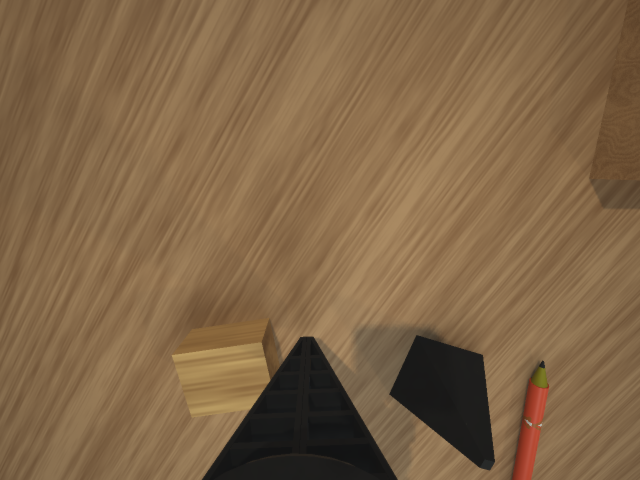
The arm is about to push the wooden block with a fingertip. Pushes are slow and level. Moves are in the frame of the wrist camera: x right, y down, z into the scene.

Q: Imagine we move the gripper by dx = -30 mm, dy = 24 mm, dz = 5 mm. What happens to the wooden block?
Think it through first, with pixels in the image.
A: The push goes from (307, 348) to (260, 381).
In the image, it goes mostly left.
The center of mass is at (232, 365).
The push's line passes below the center of mass.
Pushing left, below the center of mass, turns it clockwise.
Answer: It slides, and turns clockwise by about 20° (seen from above).

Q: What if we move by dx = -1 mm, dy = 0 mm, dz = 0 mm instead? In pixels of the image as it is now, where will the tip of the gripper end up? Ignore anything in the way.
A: (306, 348)

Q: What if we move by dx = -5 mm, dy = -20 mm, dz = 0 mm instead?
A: (300, 316)
